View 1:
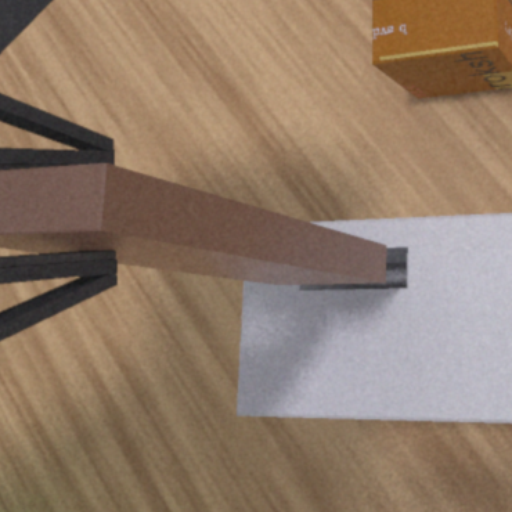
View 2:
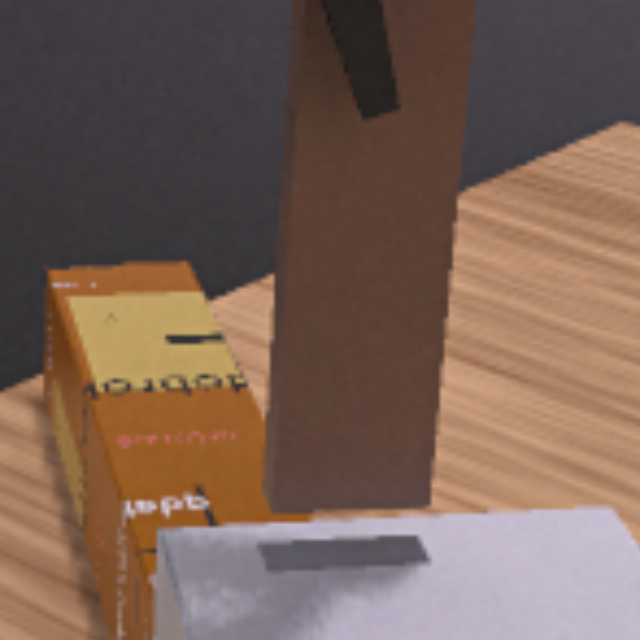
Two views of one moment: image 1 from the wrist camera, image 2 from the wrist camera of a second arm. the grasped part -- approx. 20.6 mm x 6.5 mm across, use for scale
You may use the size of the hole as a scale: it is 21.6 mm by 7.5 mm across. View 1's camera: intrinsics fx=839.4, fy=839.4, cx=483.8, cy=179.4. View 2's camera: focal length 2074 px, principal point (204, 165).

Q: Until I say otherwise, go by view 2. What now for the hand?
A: It's lined up and straight, so guide it straight in.
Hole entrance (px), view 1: (352, 269)
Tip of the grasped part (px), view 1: (331, 265)
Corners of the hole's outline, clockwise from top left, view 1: (300, 250), (407, 246), (407, 288), (299, 290)
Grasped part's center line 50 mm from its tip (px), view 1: (143, 227)
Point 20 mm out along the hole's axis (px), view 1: (298, 259)
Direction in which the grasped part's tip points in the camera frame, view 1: [0.28, 0.19, 0.94]
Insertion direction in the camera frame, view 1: [0.29, 0.18, 0.94]
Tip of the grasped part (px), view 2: (345, 499)
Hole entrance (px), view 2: (343, 553)
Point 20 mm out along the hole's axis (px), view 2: (353, 413)
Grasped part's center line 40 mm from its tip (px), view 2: (367, 207)
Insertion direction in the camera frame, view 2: [-0.04, 0.94, 0.33]
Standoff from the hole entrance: 7.8 mm
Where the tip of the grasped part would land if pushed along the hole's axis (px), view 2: (341, 553)
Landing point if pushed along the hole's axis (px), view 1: (351, 269)
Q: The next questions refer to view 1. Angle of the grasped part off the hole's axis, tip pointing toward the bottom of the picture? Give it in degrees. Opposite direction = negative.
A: 0
